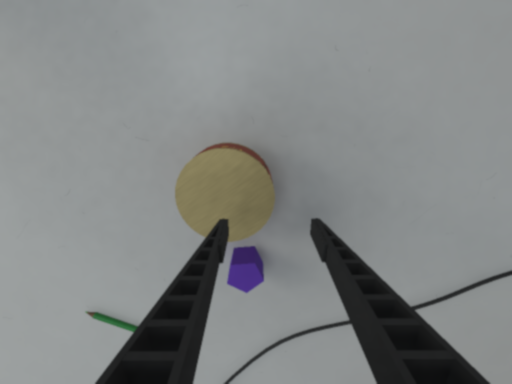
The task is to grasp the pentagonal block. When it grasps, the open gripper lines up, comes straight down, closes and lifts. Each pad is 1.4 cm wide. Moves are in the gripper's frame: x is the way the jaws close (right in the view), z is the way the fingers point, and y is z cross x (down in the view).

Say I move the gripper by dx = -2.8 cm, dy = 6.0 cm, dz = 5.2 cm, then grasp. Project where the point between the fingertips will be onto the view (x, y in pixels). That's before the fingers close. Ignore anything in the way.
(239, 253)

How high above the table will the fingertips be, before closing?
1.0 cm

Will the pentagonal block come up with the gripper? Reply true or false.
true
